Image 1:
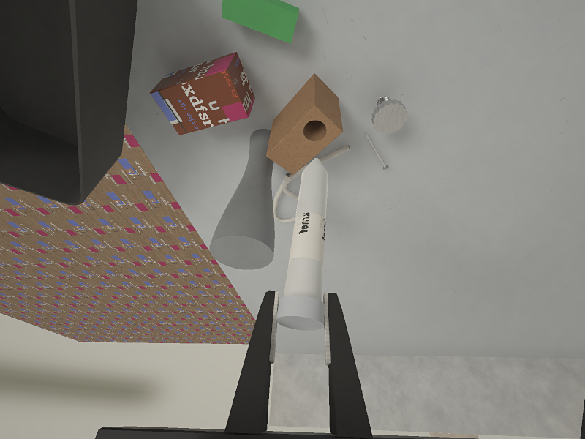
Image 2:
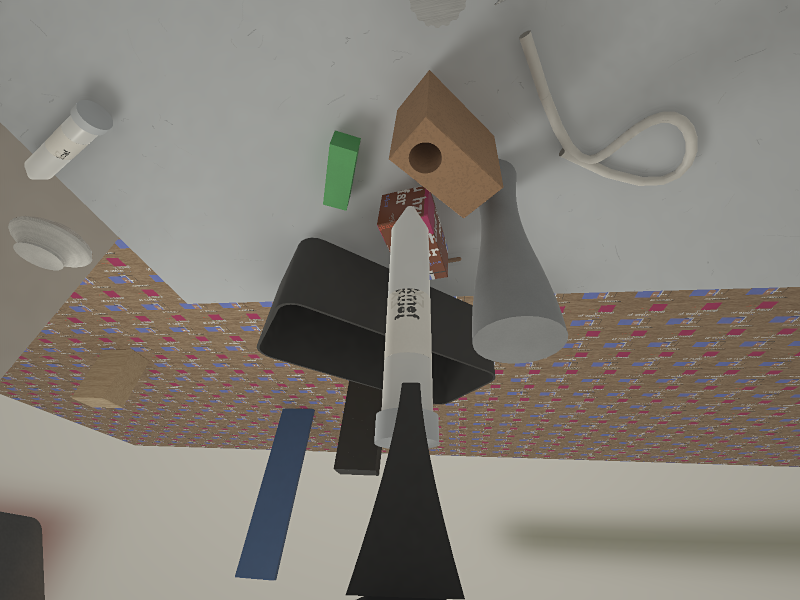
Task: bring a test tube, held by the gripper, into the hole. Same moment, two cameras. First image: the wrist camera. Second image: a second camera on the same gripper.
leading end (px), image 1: (316, 160)
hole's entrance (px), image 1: (314, 131)
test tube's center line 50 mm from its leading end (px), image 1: (310, 220)
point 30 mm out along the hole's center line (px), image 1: (315, 154)
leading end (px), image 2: (410, 209)
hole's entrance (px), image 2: (425, 158)
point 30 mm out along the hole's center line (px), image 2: (423, 191)
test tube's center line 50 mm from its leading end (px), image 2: (409, 298)
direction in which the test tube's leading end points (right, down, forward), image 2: [0.01, -0.83, 0.55]
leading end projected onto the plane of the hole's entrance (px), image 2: (415, 157)
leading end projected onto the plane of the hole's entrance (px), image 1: (315, 124)
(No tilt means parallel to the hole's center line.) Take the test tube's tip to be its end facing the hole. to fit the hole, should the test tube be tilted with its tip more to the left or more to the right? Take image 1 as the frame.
left
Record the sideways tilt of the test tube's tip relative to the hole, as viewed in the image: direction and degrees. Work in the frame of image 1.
Right, 4°
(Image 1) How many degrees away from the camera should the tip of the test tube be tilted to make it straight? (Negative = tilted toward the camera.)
2°
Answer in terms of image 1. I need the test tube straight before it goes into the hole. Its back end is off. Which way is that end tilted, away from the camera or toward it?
Away from the camera.
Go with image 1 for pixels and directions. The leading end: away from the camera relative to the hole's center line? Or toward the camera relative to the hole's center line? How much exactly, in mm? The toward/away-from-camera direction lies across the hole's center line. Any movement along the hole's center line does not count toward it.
toward, 6 mm
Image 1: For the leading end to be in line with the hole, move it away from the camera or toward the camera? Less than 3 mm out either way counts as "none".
away
